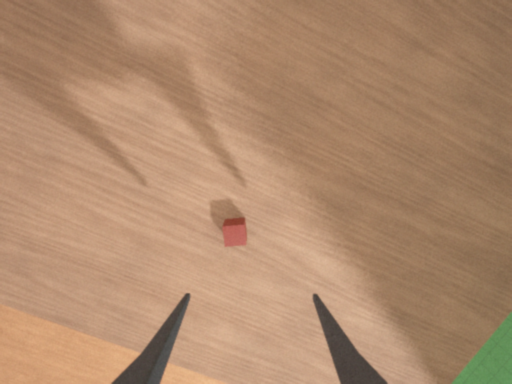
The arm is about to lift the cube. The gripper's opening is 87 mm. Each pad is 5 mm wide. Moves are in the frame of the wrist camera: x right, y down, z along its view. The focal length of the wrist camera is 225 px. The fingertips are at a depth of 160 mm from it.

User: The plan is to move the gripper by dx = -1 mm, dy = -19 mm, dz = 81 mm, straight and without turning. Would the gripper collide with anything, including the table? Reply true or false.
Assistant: true

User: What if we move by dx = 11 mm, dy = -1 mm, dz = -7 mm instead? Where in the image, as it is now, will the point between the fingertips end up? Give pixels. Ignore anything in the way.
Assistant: (267, 299)

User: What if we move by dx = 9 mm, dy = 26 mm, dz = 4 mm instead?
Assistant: (263, 329)

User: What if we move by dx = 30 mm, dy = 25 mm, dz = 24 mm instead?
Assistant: (289, 312)

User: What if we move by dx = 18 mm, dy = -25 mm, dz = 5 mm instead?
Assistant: (275, 258)
